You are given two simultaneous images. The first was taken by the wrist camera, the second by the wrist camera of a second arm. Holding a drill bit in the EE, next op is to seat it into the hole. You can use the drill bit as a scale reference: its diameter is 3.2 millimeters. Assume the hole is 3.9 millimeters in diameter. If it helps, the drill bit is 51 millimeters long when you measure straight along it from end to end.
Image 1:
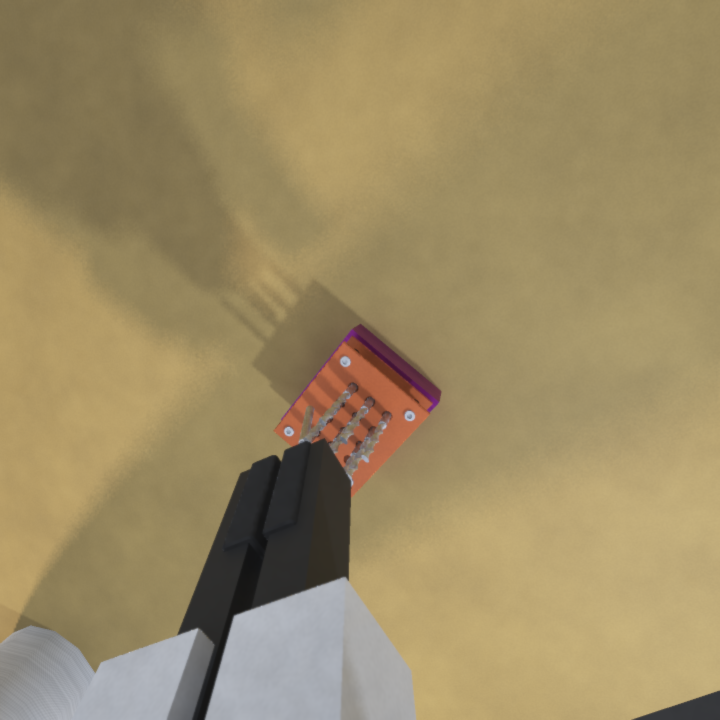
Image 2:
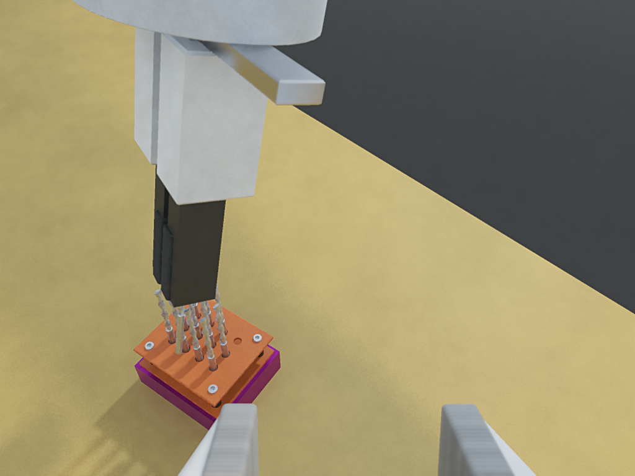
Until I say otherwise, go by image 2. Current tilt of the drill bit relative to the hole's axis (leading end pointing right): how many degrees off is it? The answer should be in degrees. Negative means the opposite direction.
-13.7

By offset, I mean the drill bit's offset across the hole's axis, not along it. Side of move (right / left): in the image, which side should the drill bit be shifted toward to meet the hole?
Right

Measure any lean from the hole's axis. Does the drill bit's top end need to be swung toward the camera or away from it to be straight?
The top end needs to be swung toward the camera.

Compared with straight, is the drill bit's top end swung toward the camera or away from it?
The top end is swung away from the camera.

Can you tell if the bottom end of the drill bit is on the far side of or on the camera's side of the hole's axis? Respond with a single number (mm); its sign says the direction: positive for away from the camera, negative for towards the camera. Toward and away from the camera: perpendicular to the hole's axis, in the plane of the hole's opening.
-5.0

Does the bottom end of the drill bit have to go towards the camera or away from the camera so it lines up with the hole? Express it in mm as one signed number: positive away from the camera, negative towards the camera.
5.0
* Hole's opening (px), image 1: (347, 459)
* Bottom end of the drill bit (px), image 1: (310, 408)
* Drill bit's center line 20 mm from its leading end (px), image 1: (304, 438)
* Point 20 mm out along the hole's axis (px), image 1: (333, 483)
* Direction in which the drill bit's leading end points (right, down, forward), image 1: [0.00, -0.41, 0.91]
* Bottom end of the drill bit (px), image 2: (178, 352)
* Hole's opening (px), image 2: (237, 340)
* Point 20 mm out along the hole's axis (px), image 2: (233, 317)
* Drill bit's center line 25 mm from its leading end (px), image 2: (181, 310)
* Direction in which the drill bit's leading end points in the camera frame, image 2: [-0.18, 0.83, 0.53]
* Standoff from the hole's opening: 11.3 mm
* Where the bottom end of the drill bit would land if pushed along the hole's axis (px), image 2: (182, 365)
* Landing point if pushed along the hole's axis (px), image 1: (319, 399)
